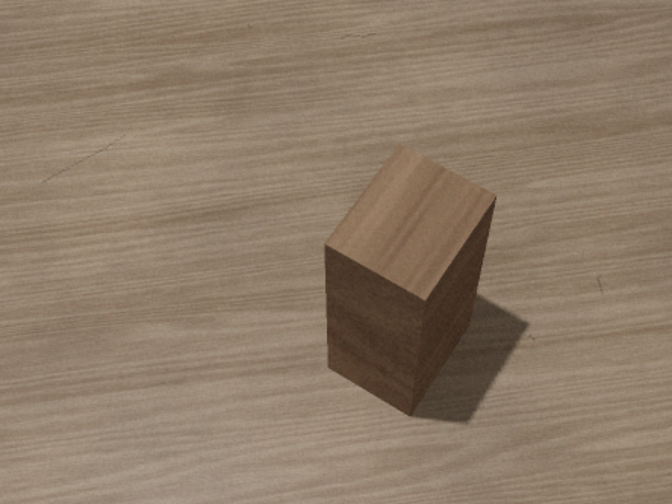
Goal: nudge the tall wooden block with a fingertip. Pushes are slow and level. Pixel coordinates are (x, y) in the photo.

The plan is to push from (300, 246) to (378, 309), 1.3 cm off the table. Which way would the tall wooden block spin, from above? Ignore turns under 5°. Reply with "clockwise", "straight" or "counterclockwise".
straight
